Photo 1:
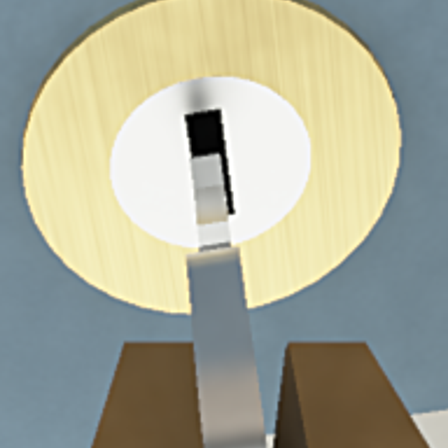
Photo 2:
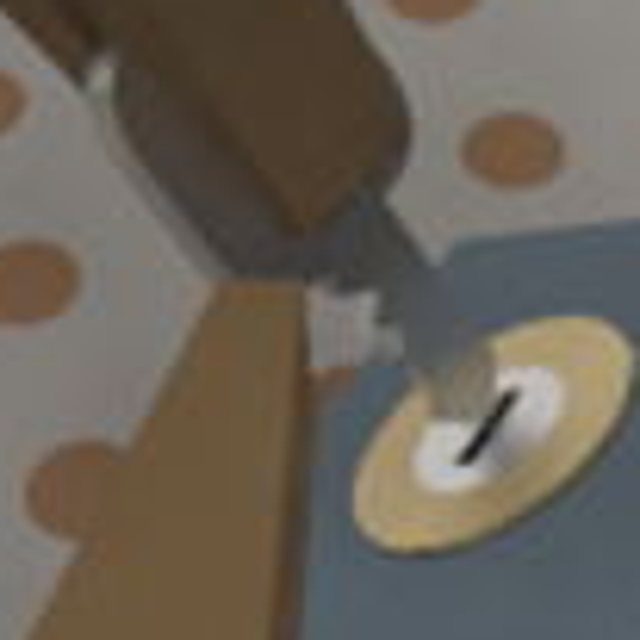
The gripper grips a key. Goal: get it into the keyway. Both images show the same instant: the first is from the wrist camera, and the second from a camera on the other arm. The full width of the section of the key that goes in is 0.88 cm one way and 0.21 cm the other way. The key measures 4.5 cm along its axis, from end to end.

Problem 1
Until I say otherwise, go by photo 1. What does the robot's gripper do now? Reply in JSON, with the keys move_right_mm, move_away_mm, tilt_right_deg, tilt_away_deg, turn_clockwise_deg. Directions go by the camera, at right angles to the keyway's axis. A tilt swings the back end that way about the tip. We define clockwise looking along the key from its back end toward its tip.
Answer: {"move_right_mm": 0.3, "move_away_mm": 0.1, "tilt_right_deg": 0, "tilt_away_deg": 0, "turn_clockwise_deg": 0}
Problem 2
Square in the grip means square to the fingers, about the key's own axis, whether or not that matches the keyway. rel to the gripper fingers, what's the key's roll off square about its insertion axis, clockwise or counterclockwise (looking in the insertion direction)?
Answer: counterclockwise
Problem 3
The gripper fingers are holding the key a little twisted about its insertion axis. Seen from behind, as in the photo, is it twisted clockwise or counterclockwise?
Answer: Counterclockwise
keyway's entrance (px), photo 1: (210, 165)
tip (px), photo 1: (208, 177)
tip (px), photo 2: (480, 415)
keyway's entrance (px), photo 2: (488, 428)
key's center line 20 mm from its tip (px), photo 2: (352, 240)
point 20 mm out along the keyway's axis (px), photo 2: (361, 255)
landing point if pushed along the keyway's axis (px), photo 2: (490, 428)
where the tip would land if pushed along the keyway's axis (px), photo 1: (206, 165)
